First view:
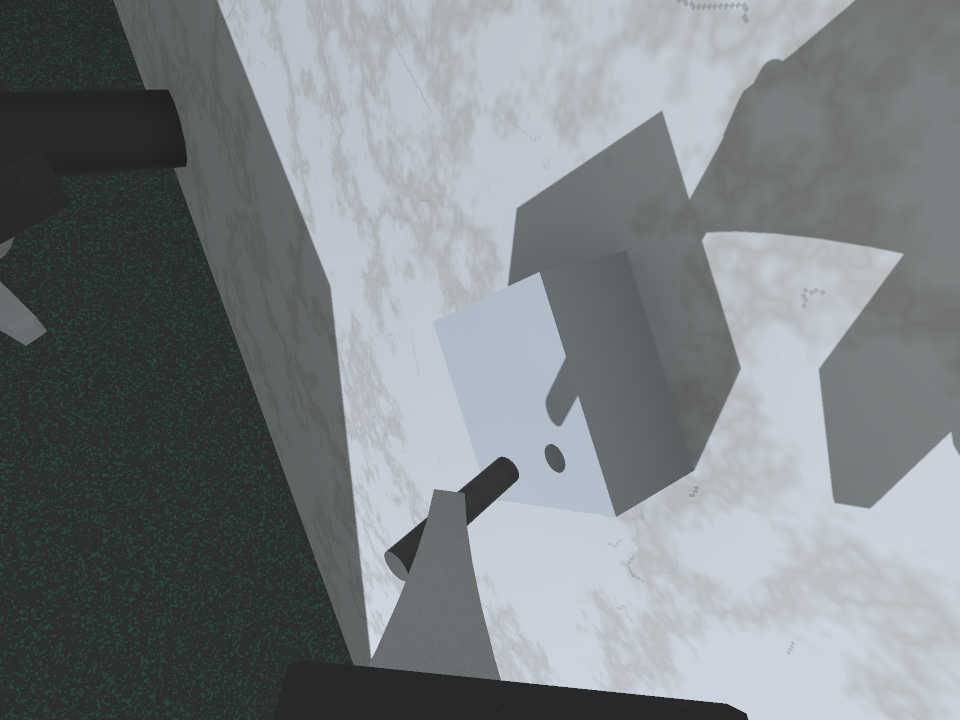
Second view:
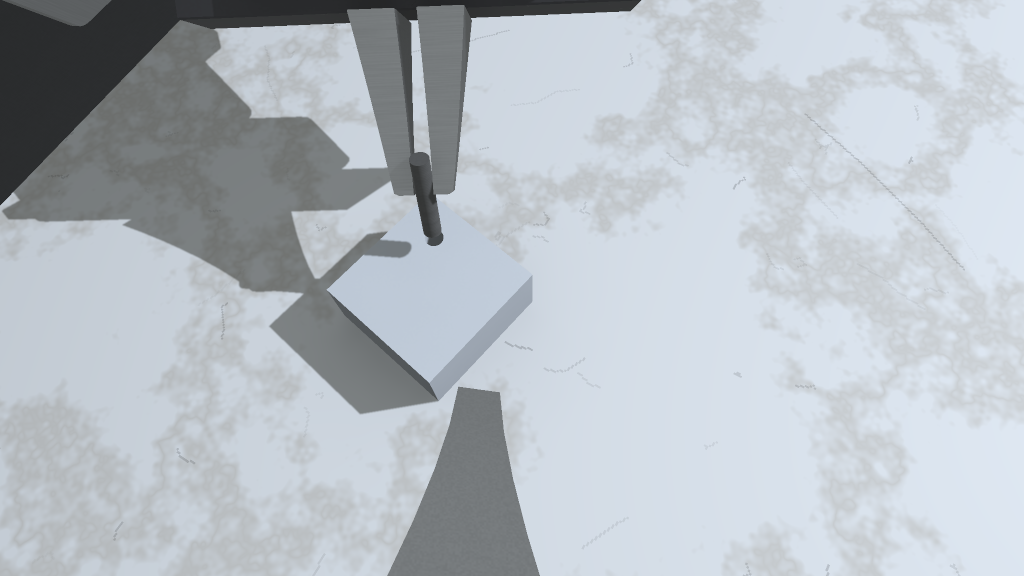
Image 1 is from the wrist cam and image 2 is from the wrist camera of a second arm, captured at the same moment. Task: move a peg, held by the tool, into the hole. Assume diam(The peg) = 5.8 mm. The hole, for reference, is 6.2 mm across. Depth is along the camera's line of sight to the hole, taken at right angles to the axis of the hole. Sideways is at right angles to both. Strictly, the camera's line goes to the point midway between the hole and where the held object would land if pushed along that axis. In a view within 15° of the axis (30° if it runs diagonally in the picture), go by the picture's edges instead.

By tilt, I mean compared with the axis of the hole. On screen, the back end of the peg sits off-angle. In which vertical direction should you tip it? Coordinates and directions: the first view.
Up
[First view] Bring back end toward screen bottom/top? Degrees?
Toward screen top, 13°
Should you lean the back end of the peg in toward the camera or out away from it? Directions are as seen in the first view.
away
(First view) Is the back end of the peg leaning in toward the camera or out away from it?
toward
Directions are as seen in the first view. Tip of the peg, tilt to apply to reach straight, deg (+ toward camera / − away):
7°
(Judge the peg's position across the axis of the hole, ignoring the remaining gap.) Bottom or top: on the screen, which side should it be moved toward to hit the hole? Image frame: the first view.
bottom
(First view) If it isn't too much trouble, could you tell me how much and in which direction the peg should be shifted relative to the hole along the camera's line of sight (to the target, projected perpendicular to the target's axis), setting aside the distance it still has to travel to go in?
2.0 mm toward the camera
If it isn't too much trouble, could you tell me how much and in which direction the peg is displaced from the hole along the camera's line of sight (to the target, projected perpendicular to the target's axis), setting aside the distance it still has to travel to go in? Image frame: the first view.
2.0 mm away from the camera
